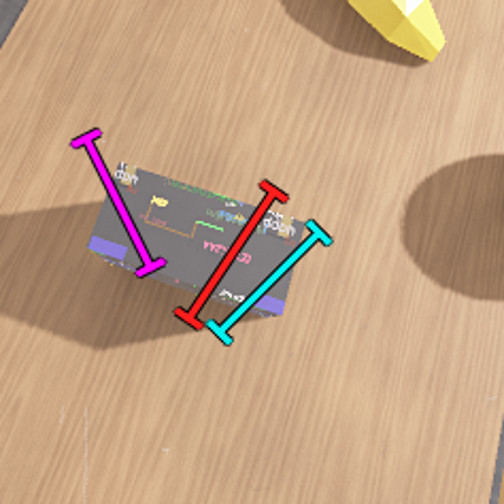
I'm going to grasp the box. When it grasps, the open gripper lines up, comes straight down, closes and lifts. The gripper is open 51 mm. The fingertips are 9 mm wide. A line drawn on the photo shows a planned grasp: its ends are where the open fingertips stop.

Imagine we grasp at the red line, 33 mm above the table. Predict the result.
It's held firmly, and lifts cleanly.
